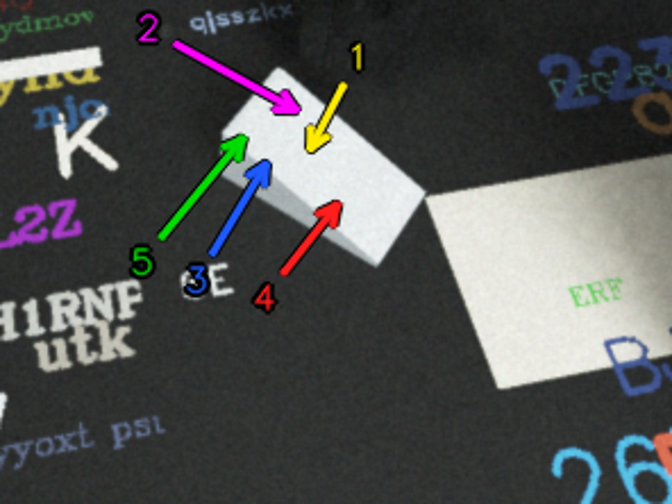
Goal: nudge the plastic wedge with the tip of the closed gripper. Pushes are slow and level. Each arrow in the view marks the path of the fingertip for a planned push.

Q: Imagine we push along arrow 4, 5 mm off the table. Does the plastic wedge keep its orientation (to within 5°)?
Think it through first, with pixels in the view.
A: The push goes from (284, 272) to (337, 205).
In the view, it goes mostly up.
The center of mass is at (303, 160). Projected to the push's height, it's at (302, 165).
The push's line passes right of the center of mass.
Pushing up, right of the center of mass, turns it counterclockwise.
Answer: No.
